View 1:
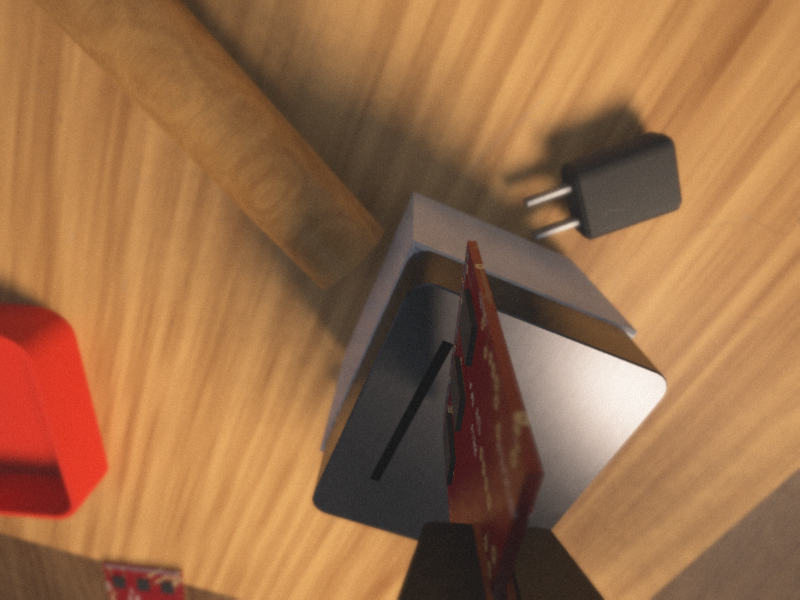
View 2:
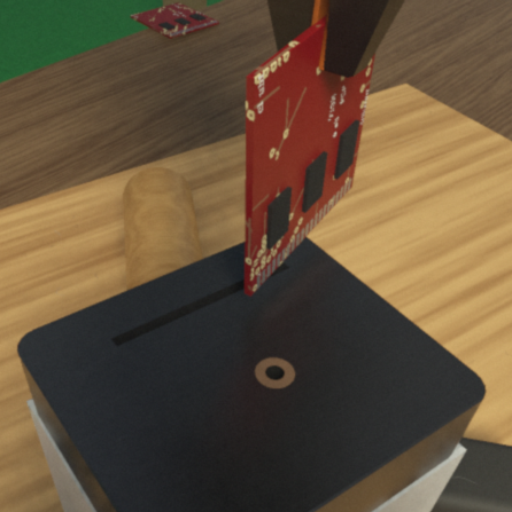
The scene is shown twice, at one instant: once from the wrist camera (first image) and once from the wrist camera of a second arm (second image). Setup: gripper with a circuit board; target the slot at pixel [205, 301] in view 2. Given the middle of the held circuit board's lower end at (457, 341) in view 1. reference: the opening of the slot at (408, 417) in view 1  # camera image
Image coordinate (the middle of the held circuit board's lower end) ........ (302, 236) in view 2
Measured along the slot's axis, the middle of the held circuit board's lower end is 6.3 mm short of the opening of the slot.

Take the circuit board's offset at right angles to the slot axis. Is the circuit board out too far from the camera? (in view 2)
Yes
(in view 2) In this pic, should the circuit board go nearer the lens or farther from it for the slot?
Nearer
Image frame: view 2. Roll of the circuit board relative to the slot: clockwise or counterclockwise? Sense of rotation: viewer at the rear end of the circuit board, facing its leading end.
Counterclockwise
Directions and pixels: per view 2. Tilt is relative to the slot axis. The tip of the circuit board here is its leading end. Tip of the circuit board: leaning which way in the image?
Right
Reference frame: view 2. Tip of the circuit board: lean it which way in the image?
Left
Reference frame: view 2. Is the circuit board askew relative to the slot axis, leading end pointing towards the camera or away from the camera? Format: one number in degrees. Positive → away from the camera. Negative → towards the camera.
4.7
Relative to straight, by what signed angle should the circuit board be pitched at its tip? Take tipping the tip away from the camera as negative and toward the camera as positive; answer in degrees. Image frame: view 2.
+4.7°
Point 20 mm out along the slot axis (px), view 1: (406, 484)
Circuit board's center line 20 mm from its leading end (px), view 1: (467, 413)
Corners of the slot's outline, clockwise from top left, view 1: (442, 340), (453, 344), (378, 481), (369, 478)
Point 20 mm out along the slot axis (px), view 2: (206, 227)
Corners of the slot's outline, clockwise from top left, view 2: (110, 338), (282, 261), (290, 268), (117, 346)
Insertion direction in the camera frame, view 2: [-0.02, 0.67, 0.74]
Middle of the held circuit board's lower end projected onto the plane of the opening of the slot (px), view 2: (298, 257)
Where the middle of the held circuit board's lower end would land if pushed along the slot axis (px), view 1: (454, 326)
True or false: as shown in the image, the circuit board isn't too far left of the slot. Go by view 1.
True
